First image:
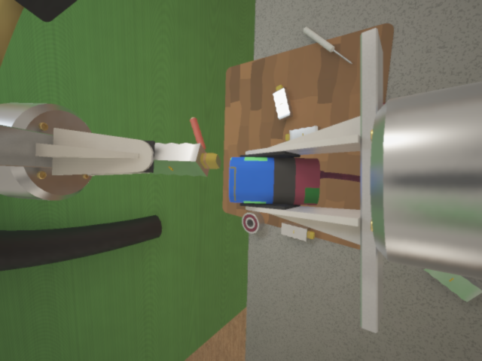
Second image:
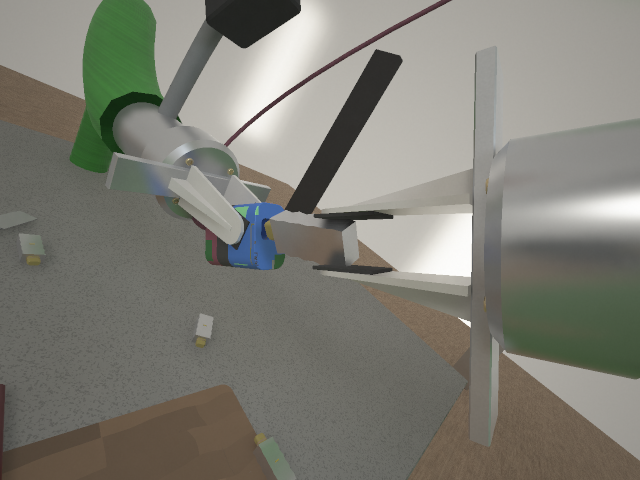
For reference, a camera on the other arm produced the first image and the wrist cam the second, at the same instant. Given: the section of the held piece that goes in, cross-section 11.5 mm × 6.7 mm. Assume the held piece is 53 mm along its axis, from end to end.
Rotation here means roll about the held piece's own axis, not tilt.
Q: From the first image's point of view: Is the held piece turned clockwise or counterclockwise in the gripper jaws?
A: clockwise

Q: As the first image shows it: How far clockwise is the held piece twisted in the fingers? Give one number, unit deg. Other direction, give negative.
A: 26.3
